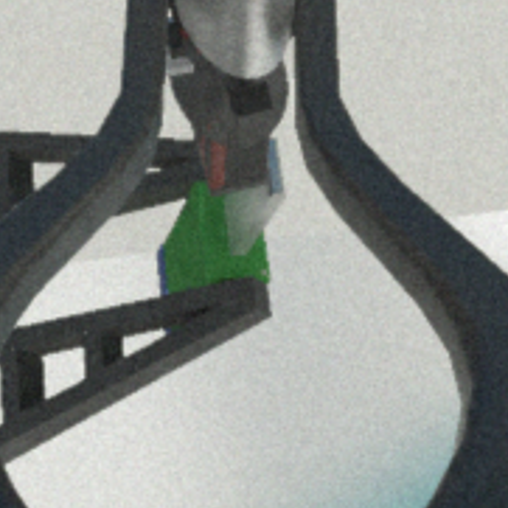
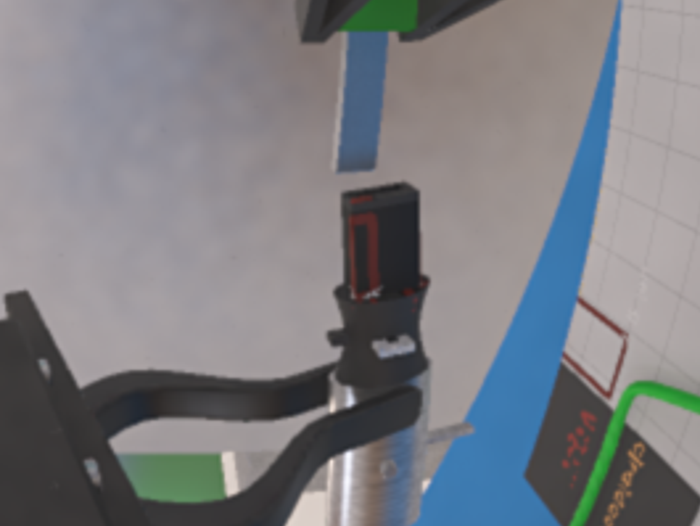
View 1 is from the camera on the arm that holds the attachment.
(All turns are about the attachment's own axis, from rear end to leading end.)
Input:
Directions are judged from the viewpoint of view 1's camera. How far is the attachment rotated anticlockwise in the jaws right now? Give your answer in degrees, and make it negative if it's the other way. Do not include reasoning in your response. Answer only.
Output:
15.7
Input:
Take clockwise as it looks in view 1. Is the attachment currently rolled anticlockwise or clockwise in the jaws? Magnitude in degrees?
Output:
15.7 degrees anticlockwise
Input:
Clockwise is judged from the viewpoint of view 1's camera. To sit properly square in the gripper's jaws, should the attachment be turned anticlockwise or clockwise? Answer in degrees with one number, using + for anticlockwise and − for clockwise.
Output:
-15.7
